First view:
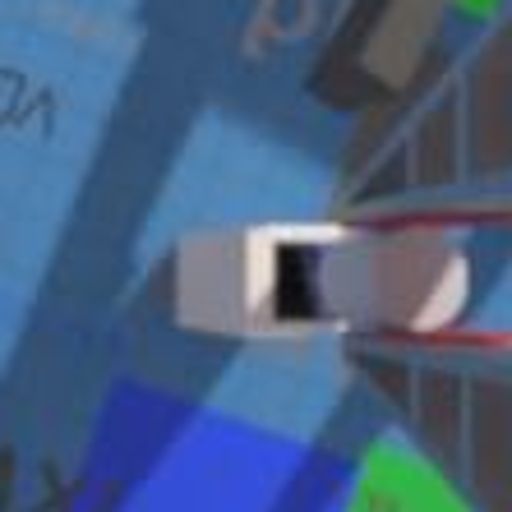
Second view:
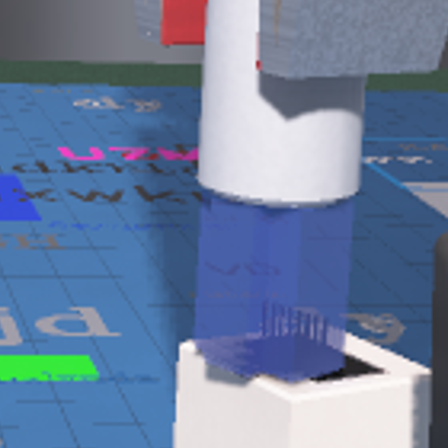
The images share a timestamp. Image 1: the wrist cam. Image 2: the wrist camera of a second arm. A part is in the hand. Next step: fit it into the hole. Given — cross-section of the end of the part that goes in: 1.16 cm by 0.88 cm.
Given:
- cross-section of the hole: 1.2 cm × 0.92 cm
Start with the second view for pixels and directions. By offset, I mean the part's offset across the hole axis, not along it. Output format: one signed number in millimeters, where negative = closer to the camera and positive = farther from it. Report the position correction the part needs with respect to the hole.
3.3
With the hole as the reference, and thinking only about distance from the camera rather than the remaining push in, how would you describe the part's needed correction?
Further from the camera
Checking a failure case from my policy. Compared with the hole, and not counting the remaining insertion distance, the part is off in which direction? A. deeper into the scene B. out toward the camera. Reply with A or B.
B
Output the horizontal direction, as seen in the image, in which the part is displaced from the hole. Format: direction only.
left
